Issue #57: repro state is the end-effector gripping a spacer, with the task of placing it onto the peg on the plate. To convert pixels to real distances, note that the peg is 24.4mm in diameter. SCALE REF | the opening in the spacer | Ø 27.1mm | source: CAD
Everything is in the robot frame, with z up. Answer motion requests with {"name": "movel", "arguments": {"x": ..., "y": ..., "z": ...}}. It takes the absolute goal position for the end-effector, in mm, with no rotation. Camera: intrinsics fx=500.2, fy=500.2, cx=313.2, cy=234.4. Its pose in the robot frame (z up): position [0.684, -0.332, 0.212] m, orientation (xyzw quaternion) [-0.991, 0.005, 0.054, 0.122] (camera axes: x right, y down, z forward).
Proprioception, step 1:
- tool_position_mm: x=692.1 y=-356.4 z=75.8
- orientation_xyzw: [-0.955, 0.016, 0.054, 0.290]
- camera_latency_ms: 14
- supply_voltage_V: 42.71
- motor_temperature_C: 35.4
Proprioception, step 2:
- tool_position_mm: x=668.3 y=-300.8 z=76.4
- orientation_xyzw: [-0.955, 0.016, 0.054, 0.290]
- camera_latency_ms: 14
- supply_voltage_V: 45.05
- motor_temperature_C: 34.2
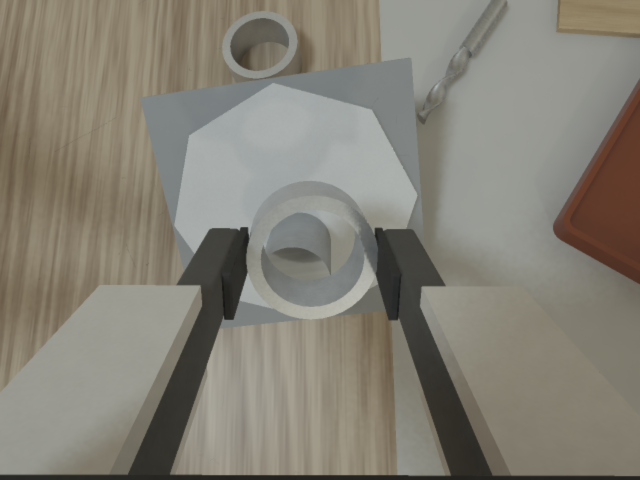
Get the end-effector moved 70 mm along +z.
{"name": "movel", "arguments": {"x": 668.3, "y": -300.8, "z": 146.4}}
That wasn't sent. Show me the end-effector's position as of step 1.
x=692.1 y=-356.4 z=75.8
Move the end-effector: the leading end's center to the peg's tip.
{"name": "movel", "arguments": {"x": 661.0, "y": -310.9, "z": 58.0}}
